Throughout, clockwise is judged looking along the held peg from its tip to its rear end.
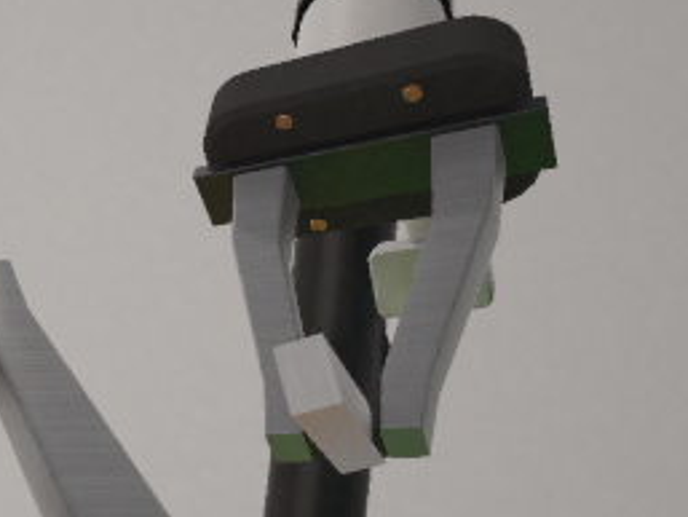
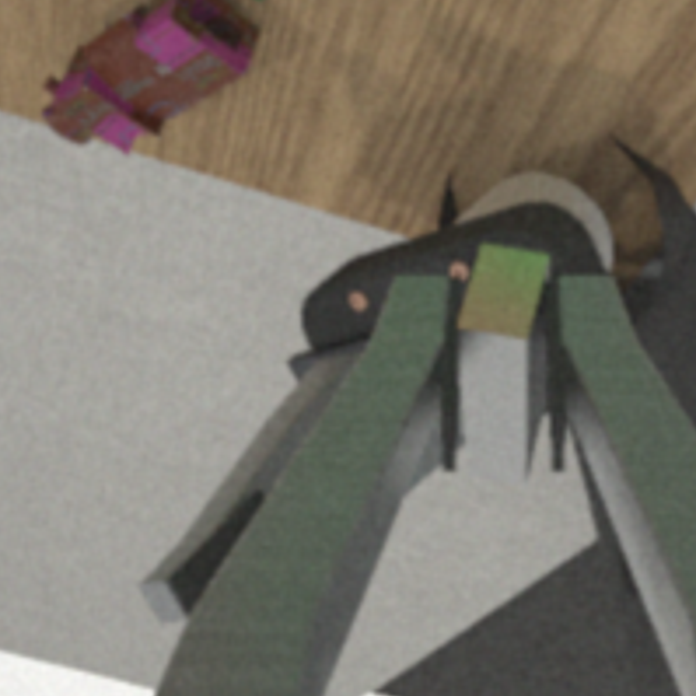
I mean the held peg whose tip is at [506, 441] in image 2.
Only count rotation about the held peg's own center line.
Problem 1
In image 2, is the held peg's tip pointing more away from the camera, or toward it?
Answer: away
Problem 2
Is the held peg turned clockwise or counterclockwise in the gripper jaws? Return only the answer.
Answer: counterclockwise
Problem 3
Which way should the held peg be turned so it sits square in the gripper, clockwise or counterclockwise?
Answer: clockwise
